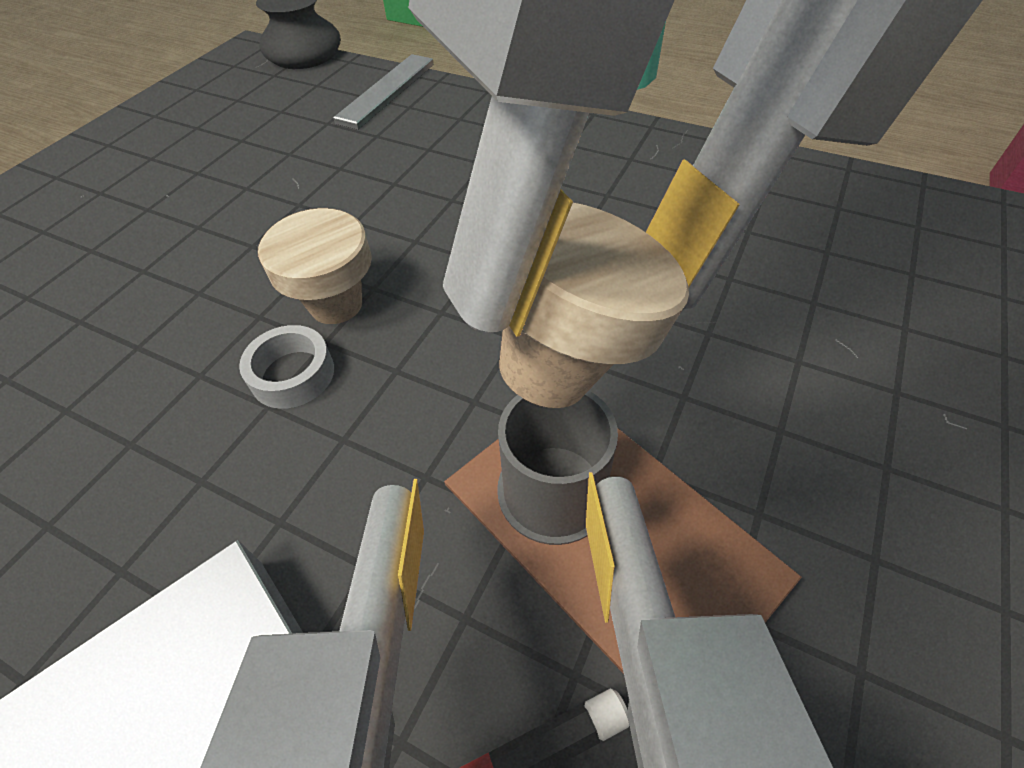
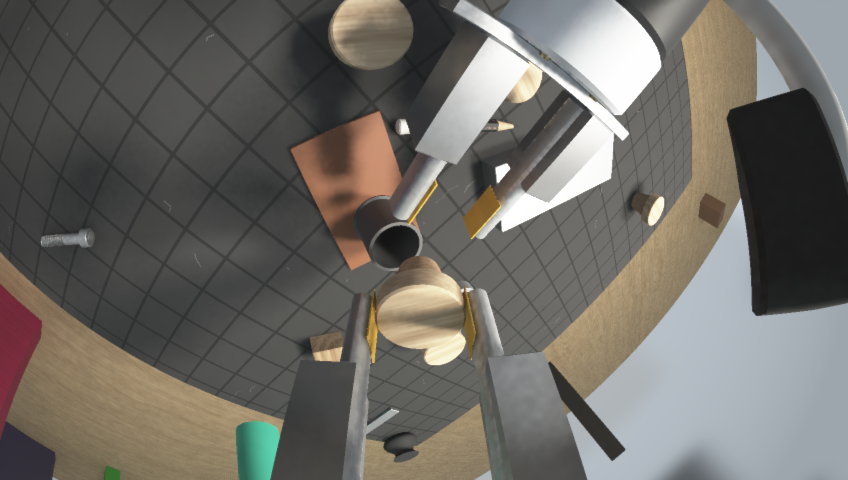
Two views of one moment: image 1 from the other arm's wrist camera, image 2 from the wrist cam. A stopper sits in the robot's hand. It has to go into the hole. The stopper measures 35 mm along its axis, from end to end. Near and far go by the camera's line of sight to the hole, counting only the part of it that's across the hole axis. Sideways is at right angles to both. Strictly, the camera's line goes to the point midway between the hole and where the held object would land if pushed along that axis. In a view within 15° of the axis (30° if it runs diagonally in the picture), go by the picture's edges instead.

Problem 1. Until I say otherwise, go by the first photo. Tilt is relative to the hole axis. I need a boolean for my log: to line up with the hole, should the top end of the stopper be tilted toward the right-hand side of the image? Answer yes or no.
no

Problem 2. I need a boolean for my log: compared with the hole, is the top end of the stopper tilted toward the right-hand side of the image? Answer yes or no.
yes

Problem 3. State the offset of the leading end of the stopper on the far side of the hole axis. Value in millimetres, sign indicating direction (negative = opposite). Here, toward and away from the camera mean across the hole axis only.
-0.3

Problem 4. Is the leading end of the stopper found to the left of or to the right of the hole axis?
Left

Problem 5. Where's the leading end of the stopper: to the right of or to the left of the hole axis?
Left

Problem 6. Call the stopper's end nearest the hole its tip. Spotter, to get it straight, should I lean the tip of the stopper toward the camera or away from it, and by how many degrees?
Away from the camera, 10°

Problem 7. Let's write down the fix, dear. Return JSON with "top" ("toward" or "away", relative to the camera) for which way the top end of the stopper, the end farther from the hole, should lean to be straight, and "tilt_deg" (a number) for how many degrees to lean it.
{"top": "toward", "tilt_deg": 10}
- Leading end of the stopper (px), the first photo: x=542, y=374
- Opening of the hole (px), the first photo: x=557, y=429
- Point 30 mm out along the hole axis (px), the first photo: x=561, y=359
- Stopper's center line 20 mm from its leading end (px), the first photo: x=572, y=308
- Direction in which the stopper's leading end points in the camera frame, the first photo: [-0.29, 0.69, 0.67]
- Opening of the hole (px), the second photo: x=396, y=247
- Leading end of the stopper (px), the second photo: x=418, y=273
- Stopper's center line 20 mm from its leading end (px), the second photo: x=419, y=299
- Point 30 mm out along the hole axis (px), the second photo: x=415, y=277
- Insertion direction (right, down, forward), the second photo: [-0.38, -0.48, 0.79]
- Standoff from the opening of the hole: 24.8 mm
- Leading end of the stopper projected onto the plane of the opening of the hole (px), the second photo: x=402, y=248
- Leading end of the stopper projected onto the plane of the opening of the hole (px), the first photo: x=541, y=430

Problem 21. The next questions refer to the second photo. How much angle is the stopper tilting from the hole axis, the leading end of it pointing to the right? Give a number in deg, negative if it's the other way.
+18

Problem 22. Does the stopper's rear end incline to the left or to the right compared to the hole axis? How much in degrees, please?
18° left
